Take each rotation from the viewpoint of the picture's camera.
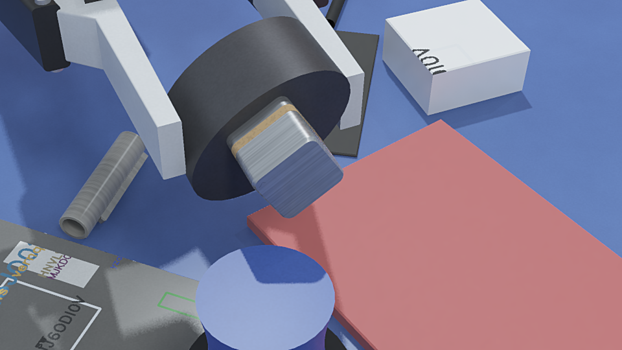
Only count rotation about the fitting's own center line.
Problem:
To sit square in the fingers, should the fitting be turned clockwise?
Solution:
yes
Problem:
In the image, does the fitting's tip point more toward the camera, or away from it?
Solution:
toward
